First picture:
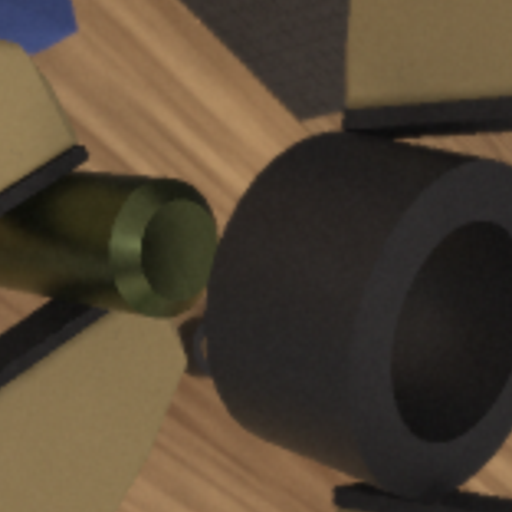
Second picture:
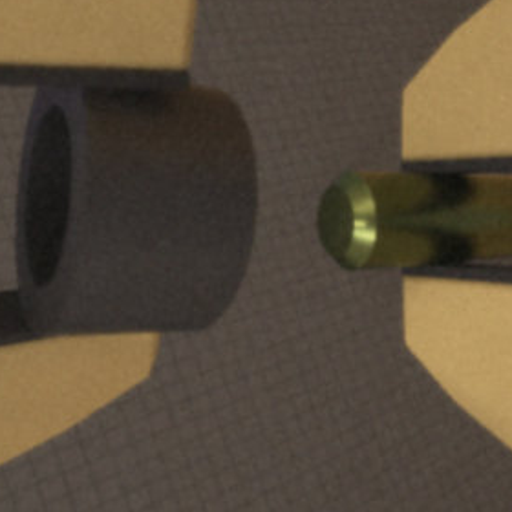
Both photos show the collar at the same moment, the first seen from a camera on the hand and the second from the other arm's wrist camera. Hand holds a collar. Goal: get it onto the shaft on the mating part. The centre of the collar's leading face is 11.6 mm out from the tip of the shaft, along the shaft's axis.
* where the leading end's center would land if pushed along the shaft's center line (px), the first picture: (184, 269)

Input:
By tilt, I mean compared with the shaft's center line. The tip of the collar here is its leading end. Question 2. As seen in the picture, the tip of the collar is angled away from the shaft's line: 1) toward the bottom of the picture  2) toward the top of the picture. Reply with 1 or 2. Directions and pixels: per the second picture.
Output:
1
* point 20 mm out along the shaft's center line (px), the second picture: (76, 228)
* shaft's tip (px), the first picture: (180, 250)

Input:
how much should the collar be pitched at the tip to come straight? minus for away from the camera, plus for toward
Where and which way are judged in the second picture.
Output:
+3.2°

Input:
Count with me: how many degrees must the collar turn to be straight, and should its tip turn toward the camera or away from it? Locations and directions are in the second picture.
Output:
3.2 degrees, toward the camera.
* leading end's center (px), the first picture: (320, 290)
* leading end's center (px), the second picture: (202, 209)
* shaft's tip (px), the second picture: (335, 221)
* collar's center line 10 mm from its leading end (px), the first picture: (459, 332)
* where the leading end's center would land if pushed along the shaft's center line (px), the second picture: (337, 207)
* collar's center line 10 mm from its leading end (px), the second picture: (51, 196)
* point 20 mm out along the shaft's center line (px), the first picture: (433, 285)
